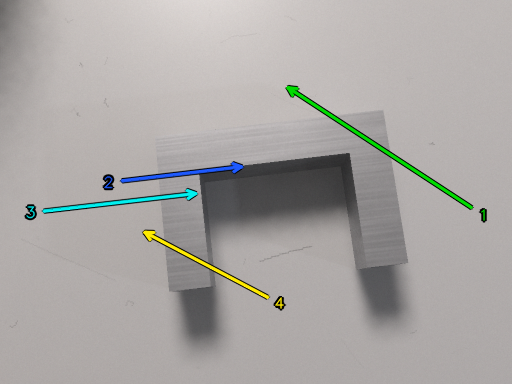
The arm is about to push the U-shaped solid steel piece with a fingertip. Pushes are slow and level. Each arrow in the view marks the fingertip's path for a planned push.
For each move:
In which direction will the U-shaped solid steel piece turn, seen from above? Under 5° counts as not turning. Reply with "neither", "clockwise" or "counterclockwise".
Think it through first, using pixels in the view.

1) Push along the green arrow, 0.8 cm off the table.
Center of mass: (275, 185)
Path: (471, 207) to (288, 87)
Looking along the push, its line passes 3.8 cm right of the center of mass.
Pushing on the right turns it counterclockwise.
Answer: counterclockwise
